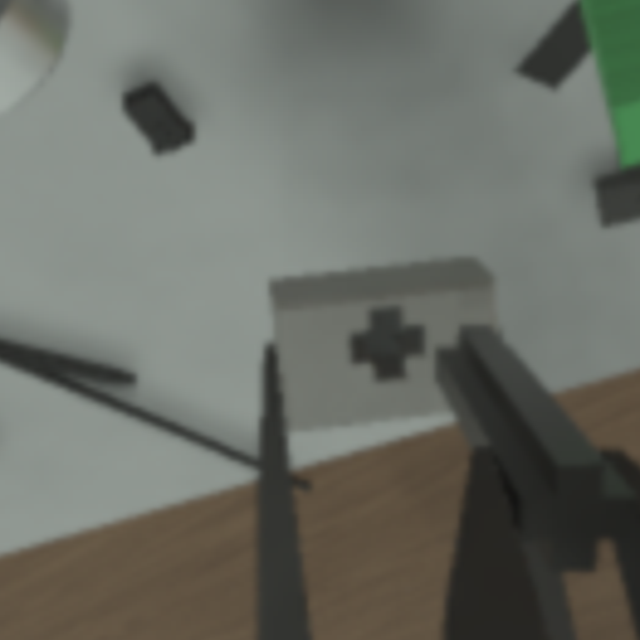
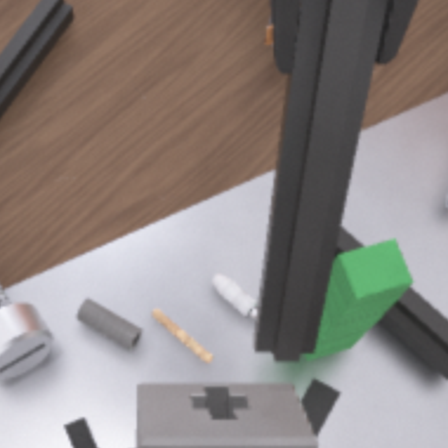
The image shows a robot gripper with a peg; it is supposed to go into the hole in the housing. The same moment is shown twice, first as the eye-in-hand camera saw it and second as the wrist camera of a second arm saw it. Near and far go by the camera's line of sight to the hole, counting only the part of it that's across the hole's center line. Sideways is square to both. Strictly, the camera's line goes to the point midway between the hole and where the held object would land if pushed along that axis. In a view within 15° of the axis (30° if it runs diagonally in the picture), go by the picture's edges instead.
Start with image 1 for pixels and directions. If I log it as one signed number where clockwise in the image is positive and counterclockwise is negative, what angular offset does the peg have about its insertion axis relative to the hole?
6°
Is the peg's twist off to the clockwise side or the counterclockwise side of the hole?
clockwise
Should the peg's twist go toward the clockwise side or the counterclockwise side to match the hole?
counterclockwise
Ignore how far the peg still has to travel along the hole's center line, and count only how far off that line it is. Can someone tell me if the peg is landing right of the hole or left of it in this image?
It's landing right of it.
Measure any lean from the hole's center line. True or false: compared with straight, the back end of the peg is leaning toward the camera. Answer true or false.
true
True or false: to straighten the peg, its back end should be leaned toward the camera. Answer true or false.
false
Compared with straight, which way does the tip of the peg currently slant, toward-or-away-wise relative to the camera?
Away from the camera
